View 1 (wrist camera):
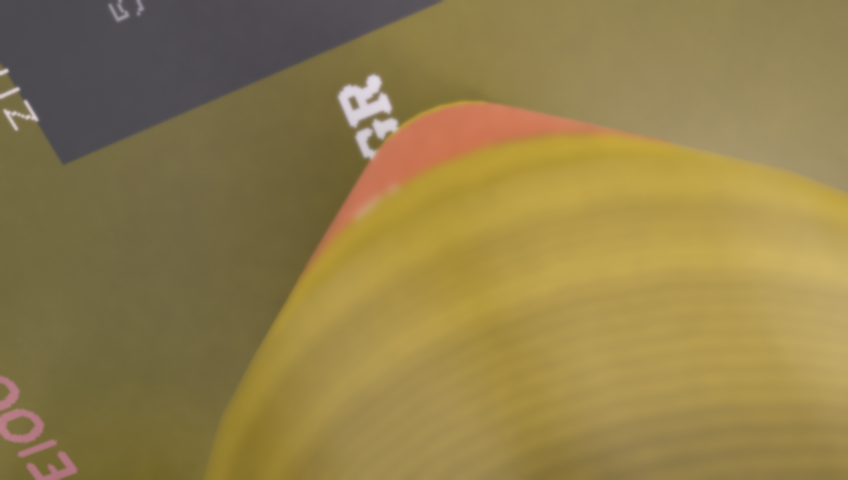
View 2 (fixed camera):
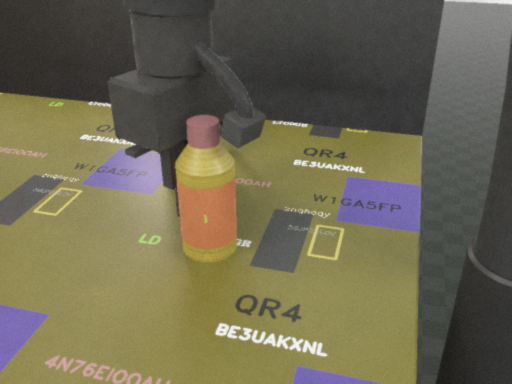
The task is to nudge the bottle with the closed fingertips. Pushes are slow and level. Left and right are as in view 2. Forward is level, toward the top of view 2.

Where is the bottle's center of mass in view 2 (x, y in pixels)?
[207, 197]

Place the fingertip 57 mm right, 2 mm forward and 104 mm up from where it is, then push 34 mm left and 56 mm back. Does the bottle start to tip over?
Yes
